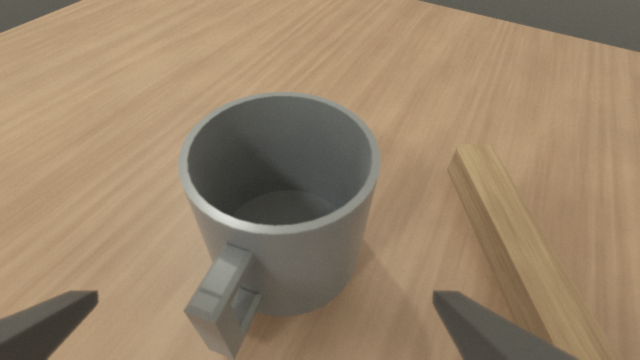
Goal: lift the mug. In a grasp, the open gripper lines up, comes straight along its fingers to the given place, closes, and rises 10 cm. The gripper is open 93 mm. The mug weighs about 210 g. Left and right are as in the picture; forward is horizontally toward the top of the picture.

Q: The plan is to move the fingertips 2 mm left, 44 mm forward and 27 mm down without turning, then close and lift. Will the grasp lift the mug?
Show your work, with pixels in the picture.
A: Open fingertips: (165, 219) and (388, 221)
Their height above the table: 59 mm
Way in: clear.
The fingers overlap it by 25 mm from their tips.
Width at the pads: 63 mm
Once gripped, the pads press on it head-on.
Weight: about 210 g
Center of mass: (280, 221)
The pads can hold that.
Answer: Yes
